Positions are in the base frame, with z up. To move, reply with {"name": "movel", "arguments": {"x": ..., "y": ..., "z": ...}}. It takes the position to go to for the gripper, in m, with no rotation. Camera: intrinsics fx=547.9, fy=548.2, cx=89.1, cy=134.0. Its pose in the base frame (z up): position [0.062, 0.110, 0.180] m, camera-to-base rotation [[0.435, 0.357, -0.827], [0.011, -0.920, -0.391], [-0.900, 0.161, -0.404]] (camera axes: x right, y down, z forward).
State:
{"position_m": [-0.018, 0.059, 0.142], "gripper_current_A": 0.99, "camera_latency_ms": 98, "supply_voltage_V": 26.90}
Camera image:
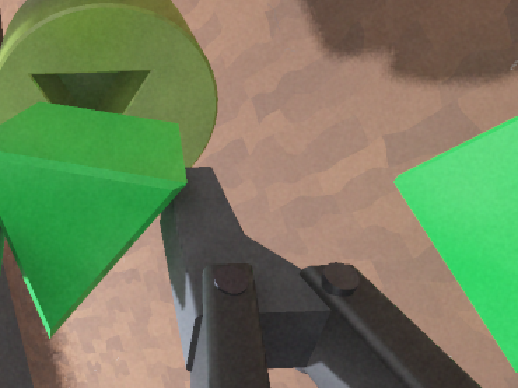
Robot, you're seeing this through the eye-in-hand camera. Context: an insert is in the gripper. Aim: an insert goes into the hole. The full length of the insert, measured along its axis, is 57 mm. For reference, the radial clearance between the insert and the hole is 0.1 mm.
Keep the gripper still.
{"name": "movel", "arguments": {"x": -0.018, "y": 0.059, "z": 0.142}}

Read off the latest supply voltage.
26.90 V
